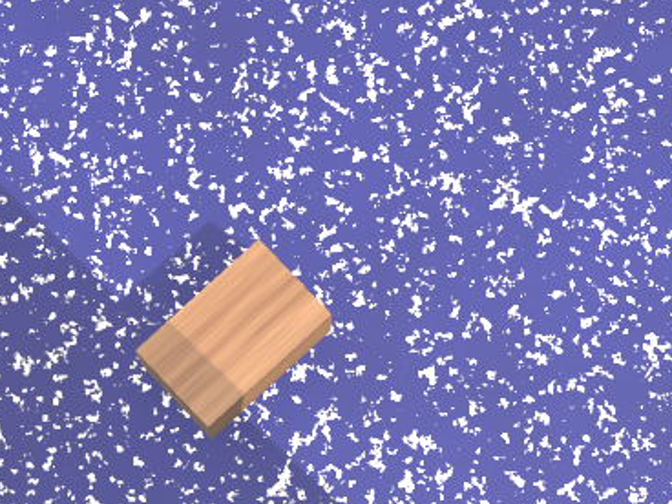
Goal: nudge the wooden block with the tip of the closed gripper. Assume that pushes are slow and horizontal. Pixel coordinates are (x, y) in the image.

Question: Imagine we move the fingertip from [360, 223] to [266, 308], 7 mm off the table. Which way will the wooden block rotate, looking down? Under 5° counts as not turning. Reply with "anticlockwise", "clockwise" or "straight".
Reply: straight
